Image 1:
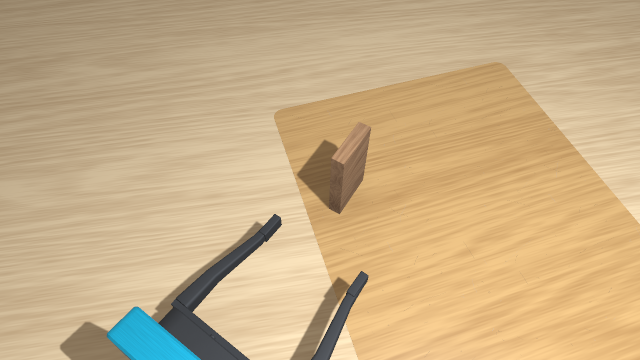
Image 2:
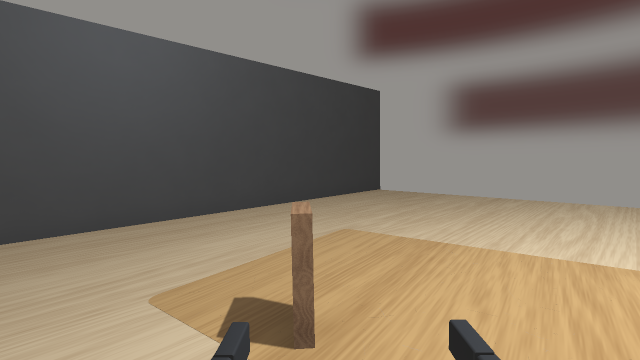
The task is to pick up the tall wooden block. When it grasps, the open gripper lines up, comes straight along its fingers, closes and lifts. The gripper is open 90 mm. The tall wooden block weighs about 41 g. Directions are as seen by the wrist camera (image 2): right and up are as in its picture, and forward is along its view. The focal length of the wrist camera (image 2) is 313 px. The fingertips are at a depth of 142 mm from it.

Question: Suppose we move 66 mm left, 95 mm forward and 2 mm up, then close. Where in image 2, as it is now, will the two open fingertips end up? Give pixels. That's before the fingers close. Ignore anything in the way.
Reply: (190, 271) and (308, 270)

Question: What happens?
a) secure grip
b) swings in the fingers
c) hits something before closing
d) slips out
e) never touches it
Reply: c

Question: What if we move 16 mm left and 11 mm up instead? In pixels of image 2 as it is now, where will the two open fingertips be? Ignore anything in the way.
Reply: (214, 312) and (413, 309)

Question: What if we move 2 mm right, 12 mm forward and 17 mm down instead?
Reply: (260, 359) and (442, 357)
